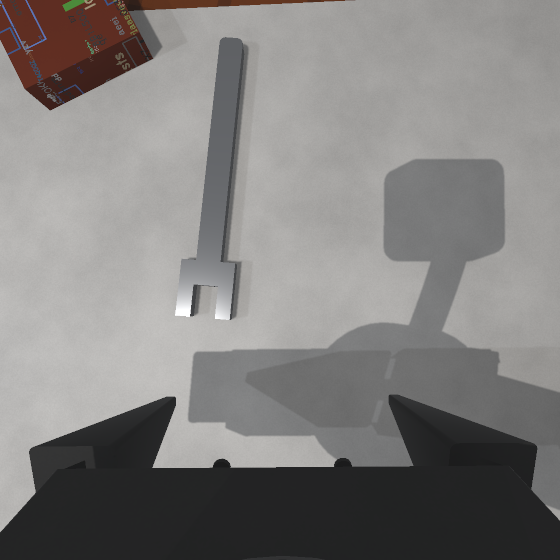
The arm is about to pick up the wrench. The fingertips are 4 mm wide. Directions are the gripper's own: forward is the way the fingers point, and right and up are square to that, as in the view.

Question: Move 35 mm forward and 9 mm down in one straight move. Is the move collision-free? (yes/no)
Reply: no
